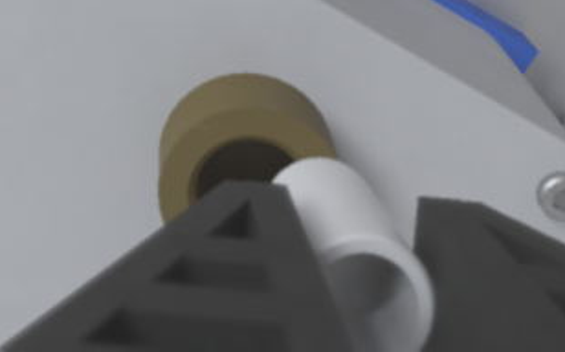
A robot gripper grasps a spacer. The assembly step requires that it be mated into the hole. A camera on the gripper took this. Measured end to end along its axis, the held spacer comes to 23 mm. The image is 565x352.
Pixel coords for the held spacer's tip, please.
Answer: [319, 215]

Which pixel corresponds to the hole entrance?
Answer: [251, 196]

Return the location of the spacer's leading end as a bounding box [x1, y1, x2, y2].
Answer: [263, 158, 376, 273]

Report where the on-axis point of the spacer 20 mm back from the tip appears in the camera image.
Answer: [357, 294]

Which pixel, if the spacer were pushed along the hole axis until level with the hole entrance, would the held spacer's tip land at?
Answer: [301, 143]

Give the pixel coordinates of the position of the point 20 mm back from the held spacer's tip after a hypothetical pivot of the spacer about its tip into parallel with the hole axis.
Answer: [351, 344]

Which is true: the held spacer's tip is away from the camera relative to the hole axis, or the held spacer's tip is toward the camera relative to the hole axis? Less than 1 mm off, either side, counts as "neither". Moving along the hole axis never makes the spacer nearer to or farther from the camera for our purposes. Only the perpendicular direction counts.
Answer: Toward

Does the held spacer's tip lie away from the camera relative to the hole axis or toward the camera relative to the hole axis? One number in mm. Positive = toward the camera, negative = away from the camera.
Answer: 5.1

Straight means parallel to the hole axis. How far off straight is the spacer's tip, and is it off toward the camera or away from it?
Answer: 11°, away from the camera

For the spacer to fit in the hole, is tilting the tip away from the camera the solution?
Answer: No

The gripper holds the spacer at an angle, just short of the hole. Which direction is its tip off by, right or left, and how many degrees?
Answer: Left, 3 degrees

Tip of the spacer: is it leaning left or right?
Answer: Left.
